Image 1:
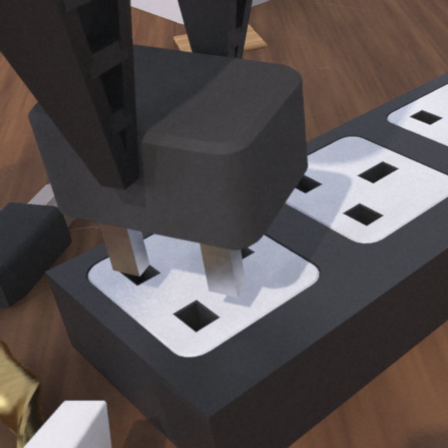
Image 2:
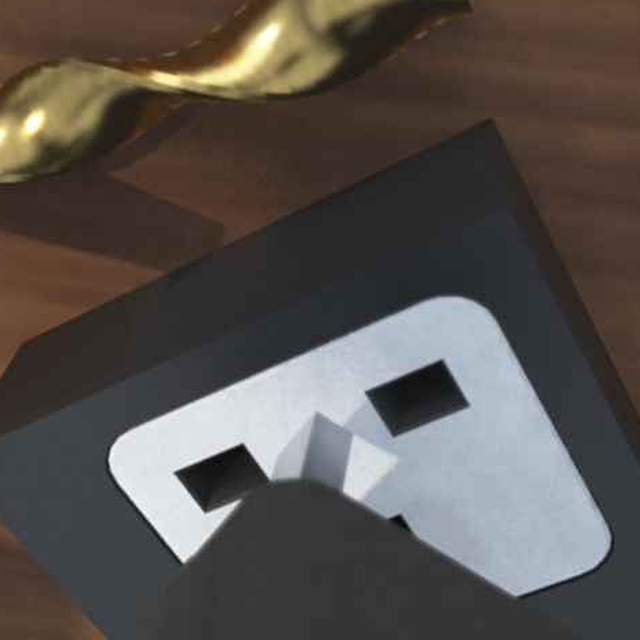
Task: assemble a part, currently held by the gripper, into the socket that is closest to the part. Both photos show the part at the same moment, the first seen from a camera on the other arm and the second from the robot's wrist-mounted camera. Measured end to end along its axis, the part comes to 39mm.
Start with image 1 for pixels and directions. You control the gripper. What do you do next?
Swing the part's back end 3° away from the camera, pivoting on its leading end. Twist it 27° clockwise, as seen from its back end. Shift the part 2.4 mm away from the camera. Then slide it straight in.
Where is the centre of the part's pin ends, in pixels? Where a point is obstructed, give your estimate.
[200, 250]
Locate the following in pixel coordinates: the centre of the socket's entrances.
[202, 272]
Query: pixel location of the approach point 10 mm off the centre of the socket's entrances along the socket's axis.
[195, 236]
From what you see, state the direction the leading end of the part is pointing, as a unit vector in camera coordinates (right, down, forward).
[0.01, 0.78, 0.62]
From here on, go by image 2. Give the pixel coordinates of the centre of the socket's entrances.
[363, 507]
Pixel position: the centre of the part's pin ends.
[334, 562]
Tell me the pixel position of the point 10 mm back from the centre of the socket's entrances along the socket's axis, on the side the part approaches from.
[358, 577]
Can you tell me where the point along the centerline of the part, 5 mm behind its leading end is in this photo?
[327, 600]
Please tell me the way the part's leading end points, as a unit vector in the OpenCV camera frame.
[0.09, -0.50, 0.86]
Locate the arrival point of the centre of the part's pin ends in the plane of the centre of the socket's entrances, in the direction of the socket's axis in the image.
[340, 509]
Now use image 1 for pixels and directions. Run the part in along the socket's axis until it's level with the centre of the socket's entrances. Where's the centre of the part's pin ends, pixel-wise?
[206, 278]
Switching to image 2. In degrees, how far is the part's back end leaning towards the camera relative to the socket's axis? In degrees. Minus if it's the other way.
-1
